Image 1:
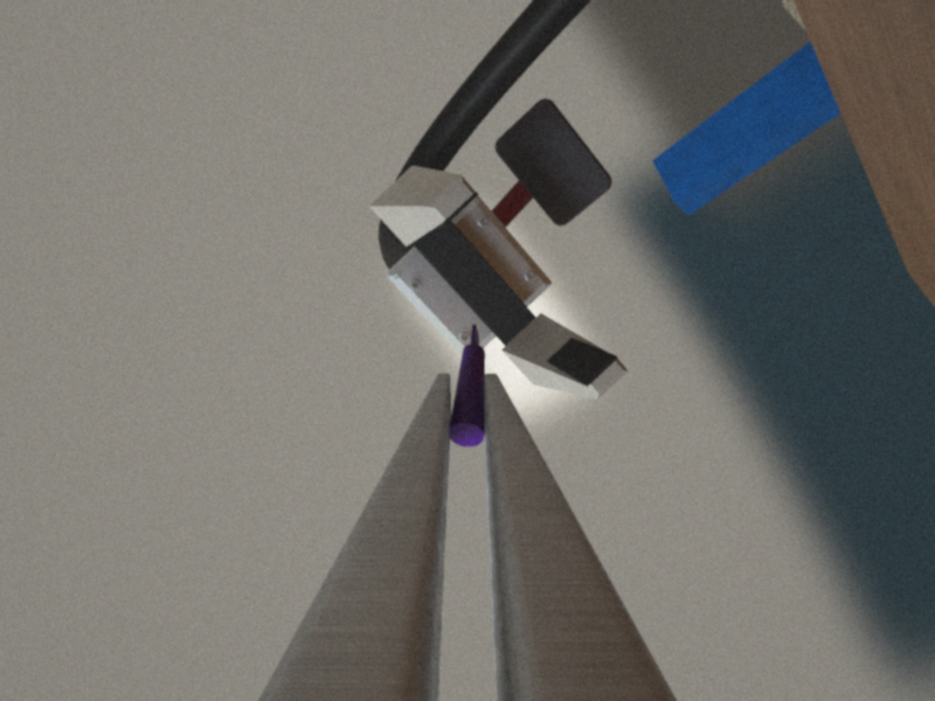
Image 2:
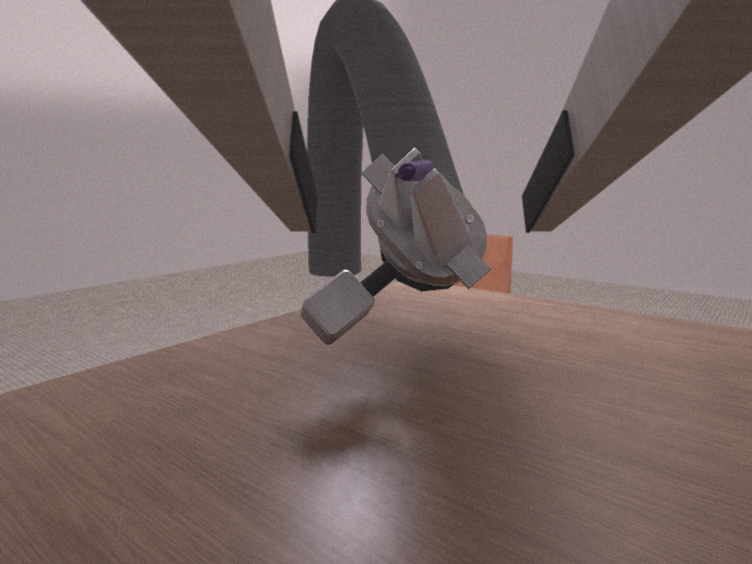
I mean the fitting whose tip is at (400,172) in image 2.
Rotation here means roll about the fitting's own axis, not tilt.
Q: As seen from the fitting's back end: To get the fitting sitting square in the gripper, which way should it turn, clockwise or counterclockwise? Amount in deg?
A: 11.2° clockwise

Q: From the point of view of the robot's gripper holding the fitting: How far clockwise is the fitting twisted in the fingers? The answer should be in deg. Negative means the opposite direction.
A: -11.2
